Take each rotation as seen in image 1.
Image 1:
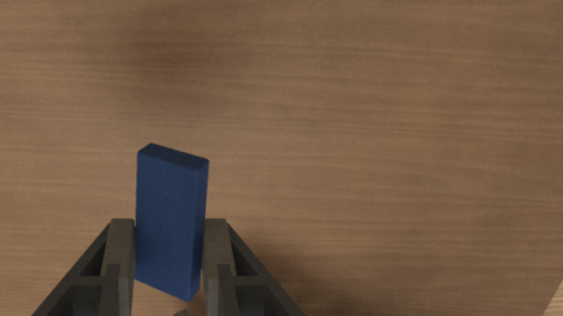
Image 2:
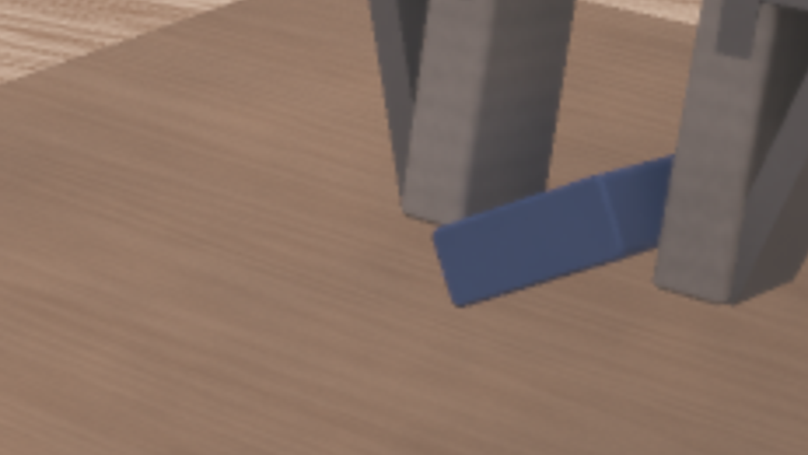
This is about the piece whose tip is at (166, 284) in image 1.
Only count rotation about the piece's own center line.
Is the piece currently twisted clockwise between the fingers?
yes

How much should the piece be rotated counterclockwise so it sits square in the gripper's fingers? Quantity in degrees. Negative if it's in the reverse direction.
+29.7
